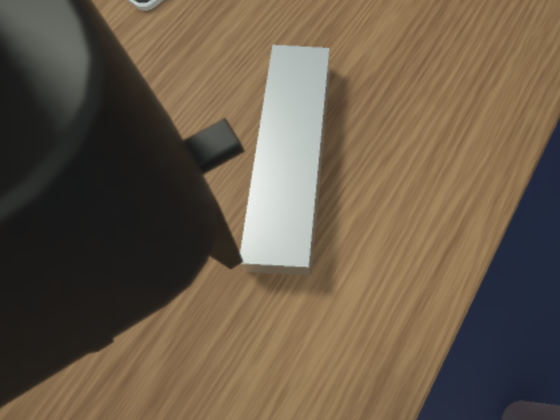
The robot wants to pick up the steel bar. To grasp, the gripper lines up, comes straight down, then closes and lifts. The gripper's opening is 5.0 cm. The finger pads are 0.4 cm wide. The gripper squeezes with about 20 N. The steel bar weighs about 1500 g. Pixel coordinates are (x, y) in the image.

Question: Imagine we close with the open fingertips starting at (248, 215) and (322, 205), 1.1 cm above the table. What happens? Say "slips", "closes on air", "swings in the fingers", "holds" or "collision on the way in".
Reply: swings in the fingers
